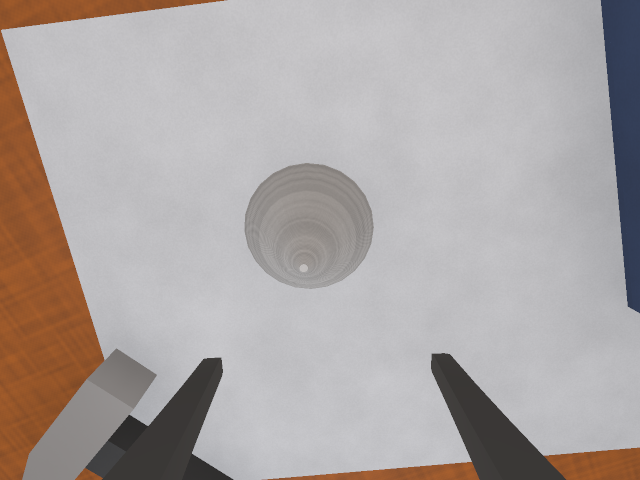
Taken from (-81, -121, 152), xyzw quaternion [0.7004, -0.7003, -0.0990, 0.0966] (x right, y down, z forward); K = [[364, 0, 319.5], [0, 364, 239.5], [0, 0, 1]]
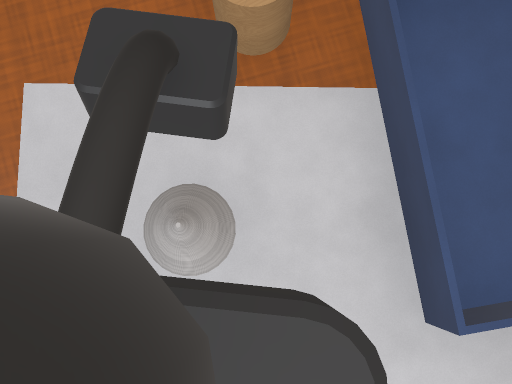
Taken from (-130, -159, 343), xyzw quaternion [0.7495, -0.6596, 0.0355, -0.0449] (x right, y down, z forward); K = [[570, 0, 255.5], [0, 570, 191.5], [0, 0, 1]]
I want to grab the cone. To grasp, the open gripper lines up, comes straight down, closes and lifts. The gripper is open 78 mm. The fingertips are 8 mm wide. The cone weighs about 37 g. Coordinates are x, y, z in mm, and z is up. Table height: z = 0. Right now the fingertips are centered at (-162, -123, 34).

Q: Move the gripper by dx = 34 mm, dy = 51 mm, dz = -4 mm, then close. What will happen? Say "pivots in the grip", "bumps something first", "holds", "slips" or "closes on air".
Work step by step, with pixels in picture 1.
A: Open fingertips: (77, 276) and (294, 271)
Their height above the table: 30 mm
Way in: a finger hits the cone at (305, 275).
Answer: bumps something first

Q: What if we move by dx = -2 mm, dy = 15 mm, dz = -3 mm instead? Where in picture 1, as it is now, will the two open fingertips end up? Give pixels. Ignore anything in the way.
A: (185, 363) and (388, 359)

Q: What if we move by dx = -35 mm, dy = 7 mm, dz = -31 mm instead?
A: (230, 388) and (392, 385)

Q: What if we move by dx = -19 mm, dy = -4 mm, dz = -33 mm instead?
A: (251, 358) and (415, 354)
